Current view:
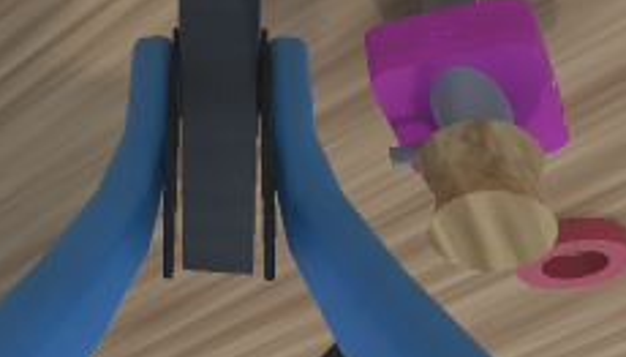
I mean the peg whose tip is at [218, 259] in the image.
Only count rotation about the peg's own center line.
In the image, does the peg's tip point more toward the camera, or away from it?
Away
